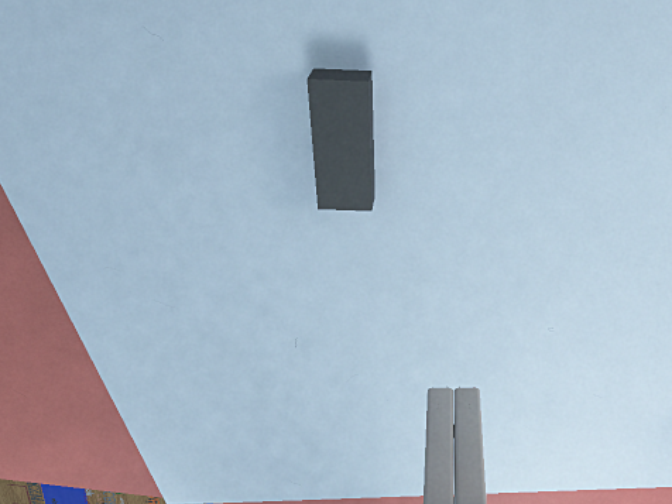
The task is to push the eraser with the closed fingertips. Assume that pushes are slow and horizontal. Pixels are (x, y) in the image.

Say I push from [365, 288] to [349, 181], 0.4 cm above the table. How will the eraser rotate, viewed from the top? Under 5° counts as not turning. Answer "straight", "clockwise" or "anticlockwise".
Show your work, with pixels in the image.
In the image, it goes mostly up.
The center of mass is at [343, 142].
The push's line passes through the center of mass.
Pushing up, through the center of mass, slides it with almost no turn.
Answer: straight
